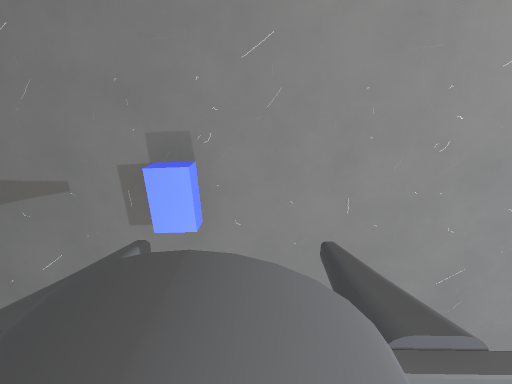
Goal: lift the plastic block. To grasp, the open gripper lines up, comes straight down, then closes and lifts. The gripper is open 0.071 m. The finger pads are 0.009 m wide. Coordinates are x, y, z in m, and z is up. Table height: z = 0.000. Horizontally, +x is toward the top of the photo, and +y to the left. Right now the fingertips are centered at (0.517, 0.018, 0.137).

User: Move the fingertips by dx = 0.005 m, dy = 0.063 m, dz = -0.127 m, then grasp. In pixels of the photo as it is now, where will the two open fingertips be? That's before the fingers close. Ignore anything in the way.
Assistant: (137, 167) and (216, 167)

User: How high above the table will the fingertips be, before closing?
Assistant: 0.009 m

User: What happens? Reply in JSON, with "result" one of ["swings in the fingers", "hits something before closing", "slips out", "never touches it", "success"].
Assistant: {"result": "success"}
